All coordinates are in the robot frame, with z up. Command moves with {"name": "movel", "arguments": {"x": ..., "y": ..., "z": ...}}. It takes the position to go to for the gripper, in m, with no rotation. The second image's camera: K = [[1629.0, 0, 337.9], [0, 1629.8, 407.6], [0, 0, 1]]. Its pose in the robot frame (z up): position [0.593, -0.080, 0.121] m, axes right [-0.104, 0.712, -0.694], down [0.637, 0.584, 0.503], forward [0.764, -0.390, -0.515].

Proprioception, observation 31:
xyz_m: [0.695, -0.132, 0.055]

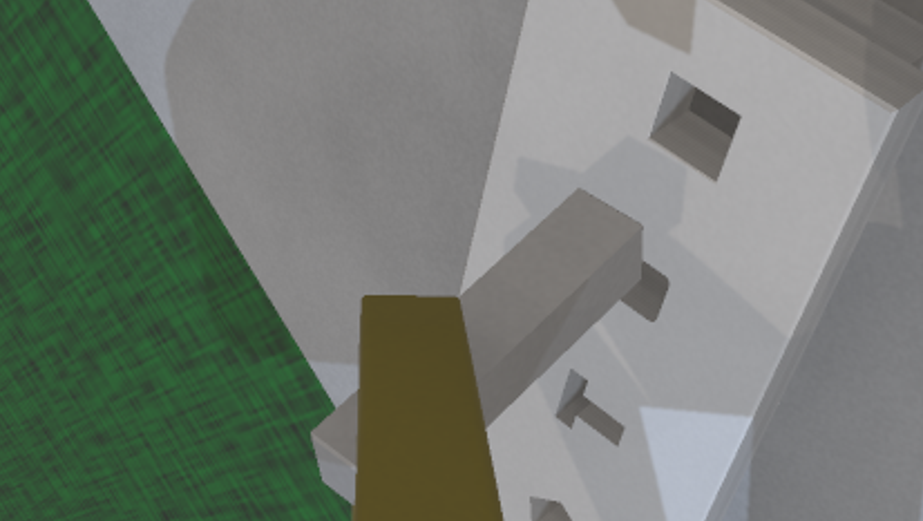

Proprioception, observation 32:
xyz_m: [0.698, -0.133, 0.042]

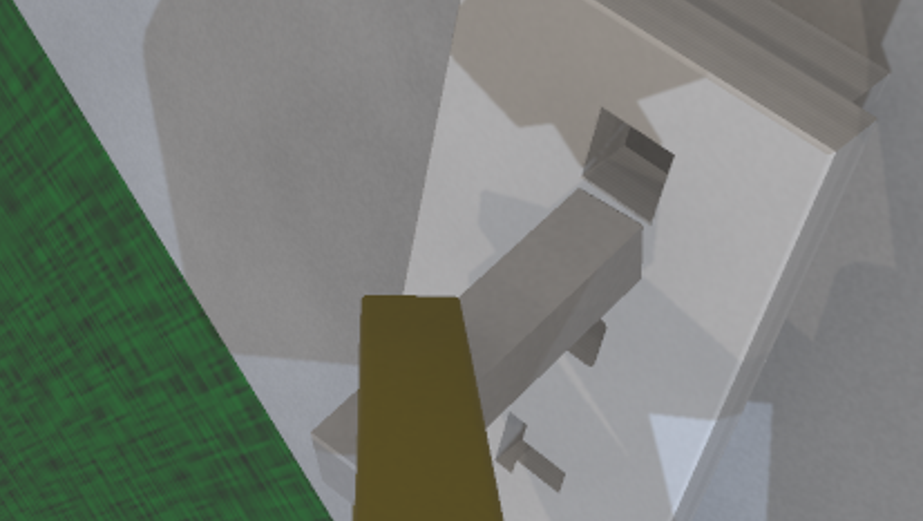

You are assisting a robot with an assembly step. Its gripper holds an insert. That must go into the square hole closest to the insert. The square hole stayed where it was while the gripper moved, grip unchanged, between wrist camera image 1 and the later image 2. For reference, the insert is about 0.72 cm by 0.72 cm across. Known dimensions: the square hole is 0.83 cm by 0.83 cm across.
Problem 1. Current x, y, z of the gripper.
[0.698, -0.133, 0.042]
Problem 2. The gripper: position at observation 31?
[0.695, -0.132, 0.055]
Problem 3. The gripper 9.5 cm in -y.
{"name": "movel", "arguments": {"x": 0.698, "y": -0.228, "z": 0.042}}
